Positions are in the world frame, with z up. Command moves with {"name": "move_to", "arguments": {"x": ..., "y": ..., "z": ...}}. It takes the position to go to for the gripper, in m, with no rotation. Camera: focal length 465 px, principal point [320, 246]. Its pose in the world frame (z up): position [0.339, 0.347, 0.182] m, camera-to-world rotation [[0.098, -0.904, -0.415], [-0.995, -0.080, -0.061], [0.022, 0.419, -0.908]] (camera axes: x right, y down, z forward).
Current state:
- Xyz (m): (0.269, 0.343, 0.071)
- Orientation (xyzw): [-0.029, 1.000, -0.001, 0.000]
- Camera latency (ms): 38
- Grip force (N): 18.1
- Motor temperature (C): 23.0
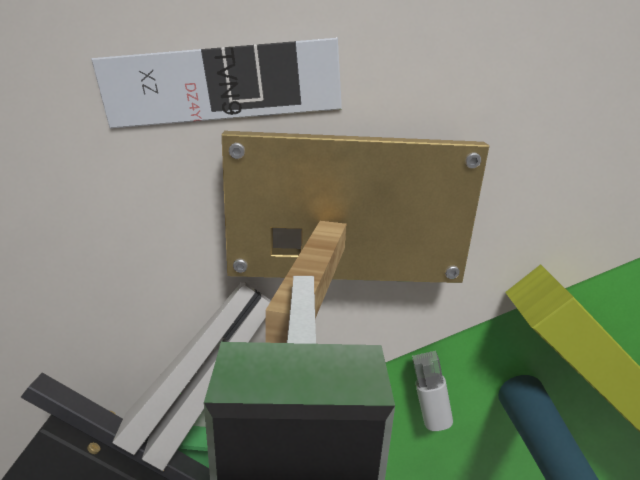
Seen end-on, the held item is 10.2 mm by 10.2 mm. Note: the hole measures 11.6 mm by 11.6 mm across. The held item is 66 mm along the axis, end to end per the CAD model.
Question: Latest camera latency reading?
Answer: 38 ms
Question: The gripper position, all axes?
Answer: (0.269, 0.343, 0.071)
